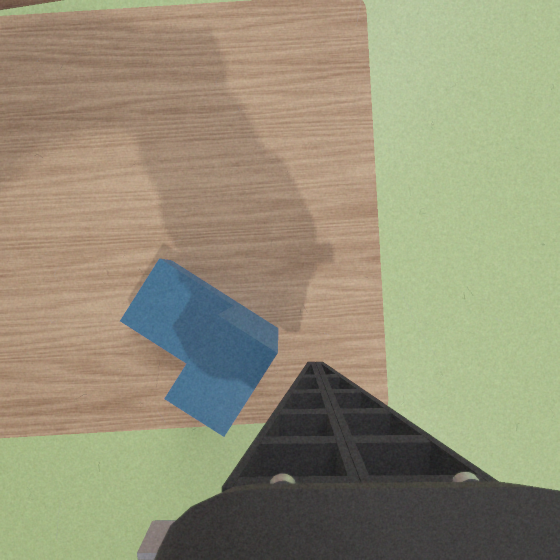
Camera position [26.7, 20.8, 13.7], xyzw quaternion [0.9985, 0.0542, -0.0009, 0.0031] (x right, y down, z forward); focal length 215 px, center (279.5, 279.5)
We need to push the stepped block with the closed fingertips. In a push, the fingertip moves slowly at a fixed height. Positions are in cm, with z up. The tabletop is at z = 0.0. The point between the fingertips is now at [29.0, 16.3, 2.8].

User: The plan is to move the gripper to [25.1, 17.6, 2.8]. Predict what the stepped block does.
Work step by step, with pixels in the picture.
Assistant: The push goes from [315, 373] to [240, 338].
In the picture, it goes mostly left.
The center of mass is at [213, 339]. Projected to the push's height, it's at [207, 345].
The push's line passes above the center of mass.
Pushing left, above the center of mass, turns it counterclockwise.
Answer: It slides, and turns counterclockwise by about 20° (seen from above).
